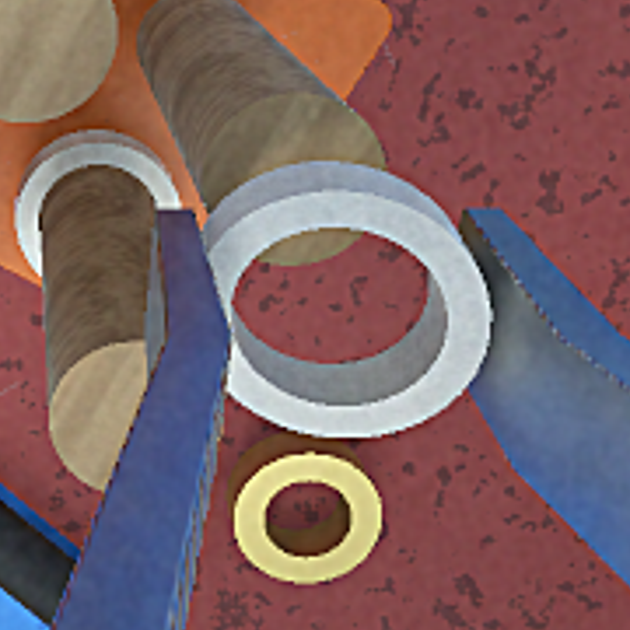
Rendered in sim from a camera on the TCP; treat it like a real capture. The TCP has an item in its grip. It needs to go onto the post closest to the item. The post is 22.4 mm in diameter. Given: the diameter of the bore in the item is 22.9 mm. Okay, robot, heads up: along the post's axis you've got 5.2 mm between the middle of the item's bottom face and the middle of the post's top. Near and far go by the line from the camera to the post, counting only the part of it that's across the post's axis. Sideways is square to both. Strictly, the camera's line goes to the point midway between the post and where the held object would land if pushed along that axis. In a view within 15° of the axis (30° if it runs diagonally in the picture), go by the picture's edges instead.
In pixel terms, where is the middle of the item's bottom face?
[325, 281]

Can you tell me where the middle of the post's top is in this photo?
[293, 180]

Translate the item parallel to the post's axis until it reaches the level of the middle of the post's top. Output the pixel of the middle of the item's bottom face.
[311, 259]

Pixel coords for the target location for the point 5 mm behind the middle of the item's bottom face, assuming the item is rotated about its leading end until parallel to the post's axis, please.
[340, 304]

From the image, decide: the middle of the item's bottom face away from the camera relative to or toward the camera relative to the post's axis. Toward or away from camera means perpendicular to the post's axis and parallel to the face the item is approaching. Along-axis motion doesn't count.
away

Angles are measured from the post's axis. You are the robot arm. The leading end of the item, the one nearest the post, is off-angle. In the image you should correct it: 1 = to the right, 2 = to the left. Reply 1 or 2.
2

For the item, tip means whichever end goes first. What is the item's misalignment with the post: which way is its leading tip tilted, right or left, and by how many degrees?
Right, 10 degrees

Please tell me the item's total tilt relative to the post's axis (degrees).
10

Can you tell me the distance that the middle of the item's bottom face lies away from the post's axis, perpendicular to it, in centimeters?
1.06
